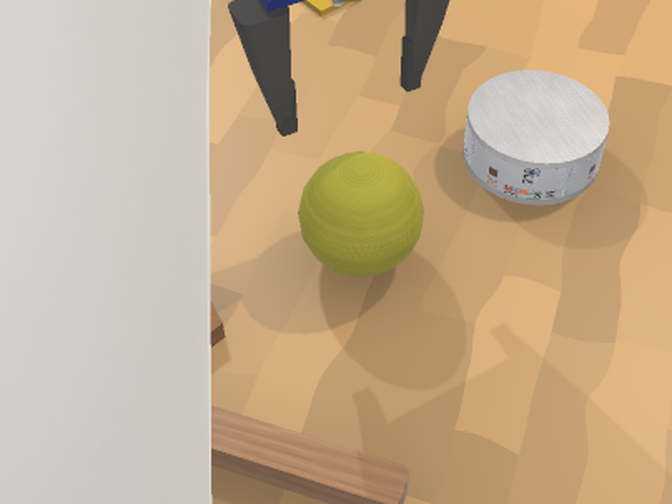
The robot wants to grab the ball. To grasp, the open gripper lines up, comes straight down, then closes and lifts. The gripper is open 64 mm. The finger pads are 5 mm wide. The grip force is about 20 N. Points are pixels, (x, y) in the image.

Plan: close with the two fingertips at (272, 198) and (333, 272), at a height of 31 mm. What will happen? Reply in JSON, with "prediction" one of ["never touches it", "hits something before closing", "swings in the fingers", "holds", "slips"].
{"prediction": "slips"}
